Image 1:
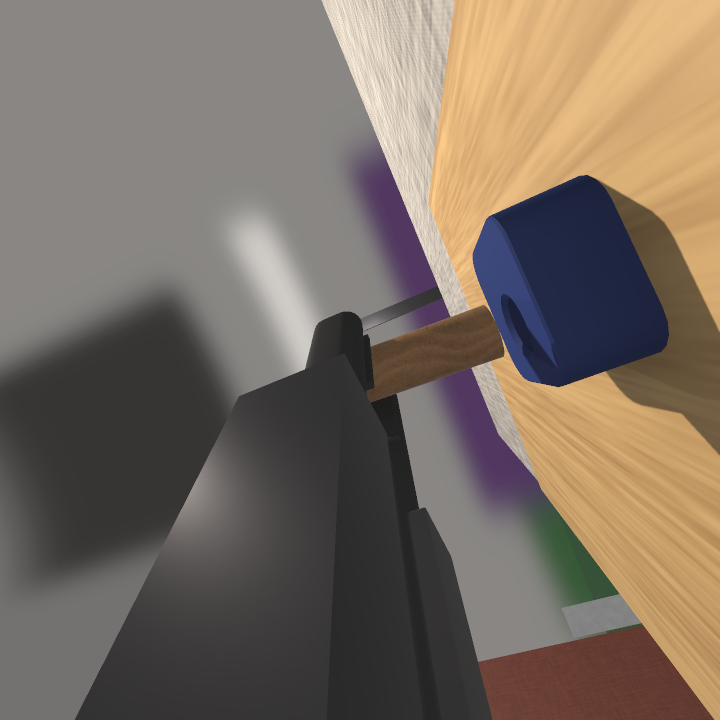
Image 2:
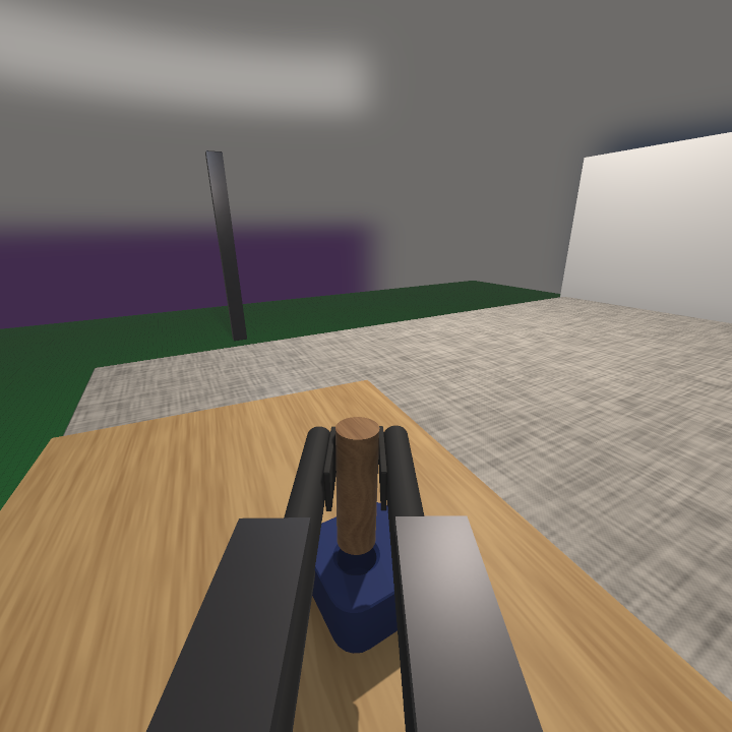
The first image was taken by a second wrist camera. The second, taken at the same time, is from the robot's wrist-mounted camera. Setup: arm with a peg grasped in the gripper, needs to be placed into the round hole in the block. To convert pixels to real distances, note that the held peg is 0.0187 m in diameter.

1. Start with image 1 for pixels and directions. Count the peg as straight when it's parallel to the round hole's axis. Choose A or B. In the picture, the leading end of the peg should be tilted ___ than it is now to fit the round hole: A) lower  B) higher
B

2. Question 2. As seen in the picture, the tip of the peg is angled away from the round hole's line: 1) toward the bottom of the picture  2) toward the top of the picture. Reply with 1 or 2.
1

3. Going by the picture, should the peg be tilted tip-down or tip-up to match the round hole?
tip-up

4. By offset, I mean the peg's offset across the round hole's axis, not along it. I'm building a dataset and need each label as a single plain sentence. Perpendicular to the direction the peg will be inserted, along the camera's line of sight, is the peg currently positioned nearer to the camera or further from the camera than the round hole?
It is positioned further from the camera.

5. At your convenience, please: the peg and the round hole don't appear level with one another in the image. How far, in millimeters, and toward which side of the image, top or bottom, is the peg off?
Toward the top, 1.4 mm

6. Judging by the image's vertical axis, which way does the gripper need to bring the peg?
Down
